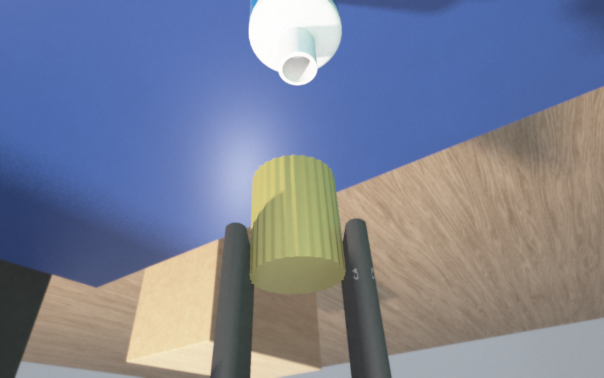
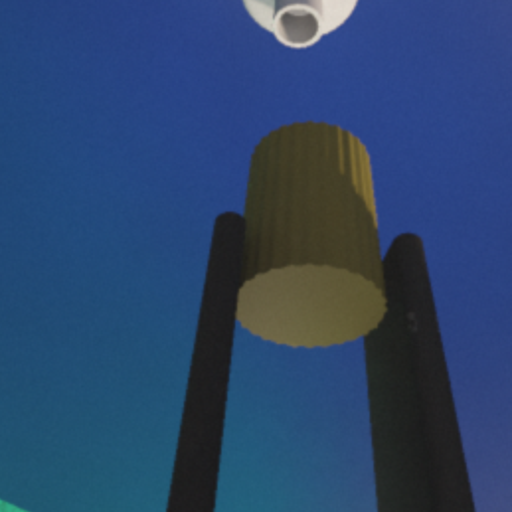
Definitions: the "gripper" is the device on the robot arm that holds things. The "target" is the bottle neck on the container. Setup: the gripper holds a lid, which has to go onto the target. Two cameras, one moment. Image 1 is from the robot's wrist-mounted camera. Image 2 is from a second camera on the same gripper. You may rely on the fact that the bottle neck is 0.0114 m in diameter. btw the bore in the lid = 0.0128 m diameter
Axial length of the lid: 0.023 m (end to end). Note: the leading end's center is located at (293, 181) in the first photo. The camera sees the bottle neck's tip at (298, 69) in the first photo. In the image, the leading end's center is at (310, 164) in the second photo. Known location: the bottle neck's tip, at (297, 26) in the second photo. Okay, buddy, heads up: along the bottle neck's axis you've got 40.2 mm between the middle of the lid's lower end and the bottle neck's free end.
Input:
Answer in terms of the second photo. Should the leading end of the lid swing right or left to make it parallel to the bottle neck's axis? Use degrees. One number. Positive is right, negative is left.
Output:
0
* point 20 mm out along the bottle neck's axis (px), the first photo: (301, 117)
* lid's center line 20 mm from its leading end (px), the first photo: (297, 262)
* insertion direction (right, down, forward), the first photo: [-0.05, -0.81, 0.58]
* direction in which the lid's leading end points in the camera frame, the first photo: [-0.05, -0.81, 0.58]
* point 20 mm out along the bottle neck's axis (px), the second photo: (295, 83)
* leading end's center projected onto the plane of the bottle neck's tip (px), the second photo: (310, 26)
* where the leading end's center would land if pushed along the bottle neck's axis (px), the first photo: (288, 71)
